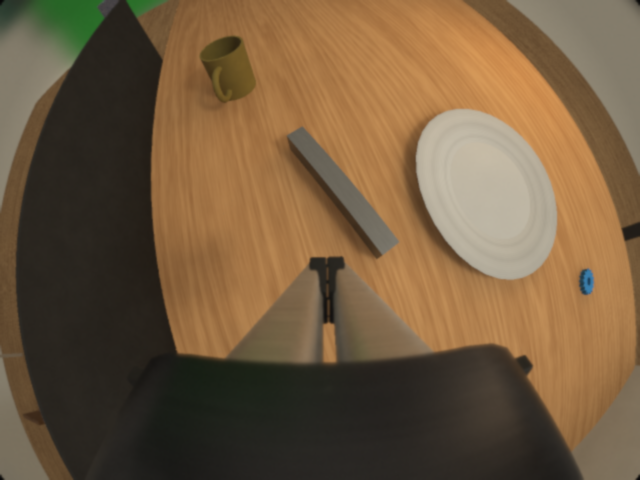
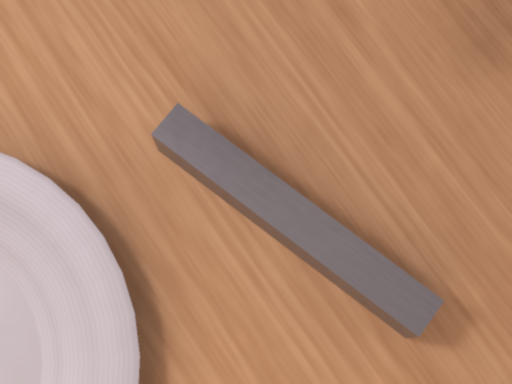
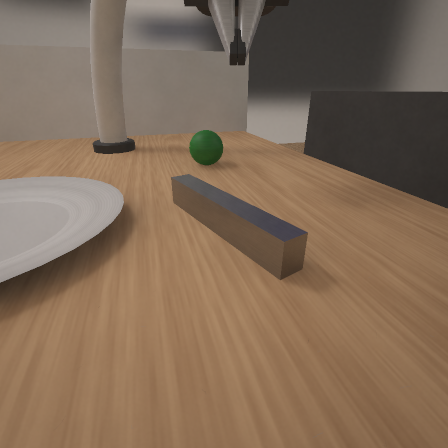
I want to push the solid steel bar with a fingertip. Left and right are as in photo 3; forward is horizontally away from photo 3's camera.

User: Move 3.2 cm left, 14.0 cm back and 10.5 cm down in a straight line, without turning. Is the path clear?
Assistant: Yes
